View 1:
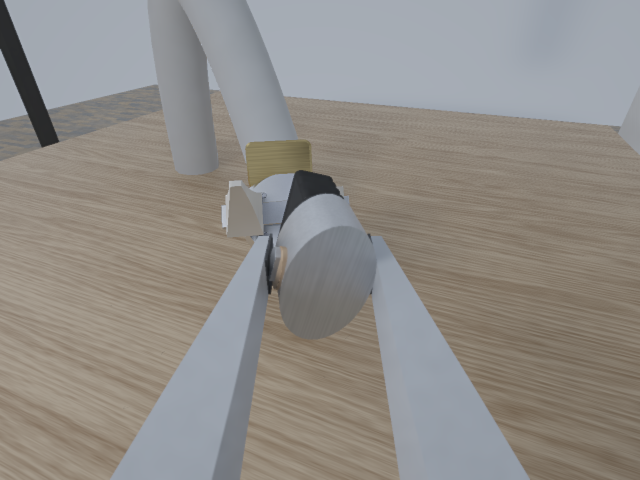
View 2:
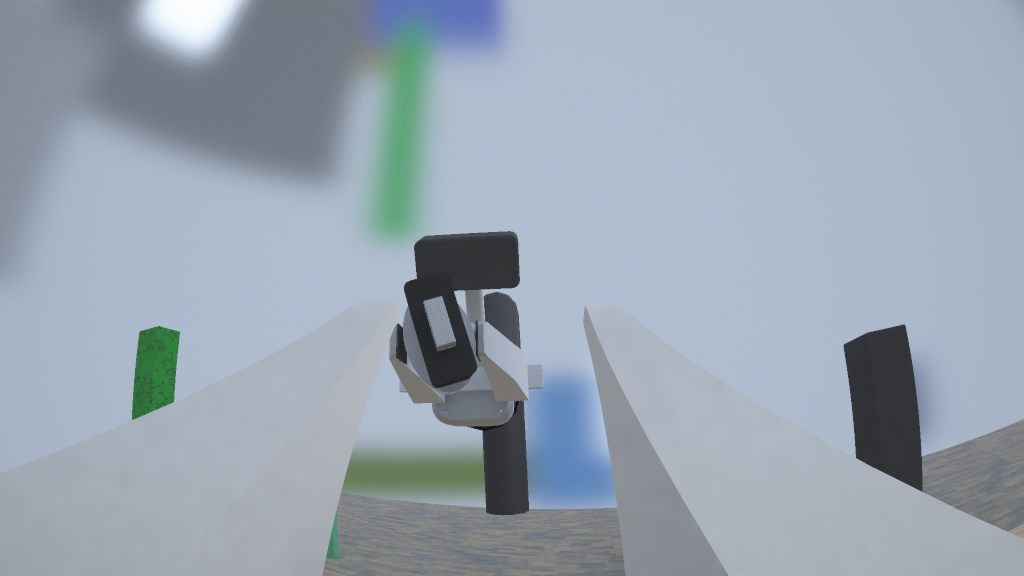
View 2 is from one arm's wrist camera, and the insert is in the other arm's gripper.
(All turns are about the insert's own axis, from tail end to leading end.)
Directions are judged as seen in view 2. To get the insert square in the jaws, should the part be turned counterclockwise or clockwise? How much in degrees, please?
Clockwise, 16°

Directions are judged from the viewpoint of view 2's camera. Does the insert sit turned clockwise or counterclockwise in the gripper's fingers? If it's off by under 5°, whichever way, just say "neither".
Counterclockwise

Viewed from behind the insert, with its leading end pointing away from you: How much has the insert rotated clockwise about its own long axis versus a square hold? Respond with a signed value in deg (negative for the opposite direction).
+16

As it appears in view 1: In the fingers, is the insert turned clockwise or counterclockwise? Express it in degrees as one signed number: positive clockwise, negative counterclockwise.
+16
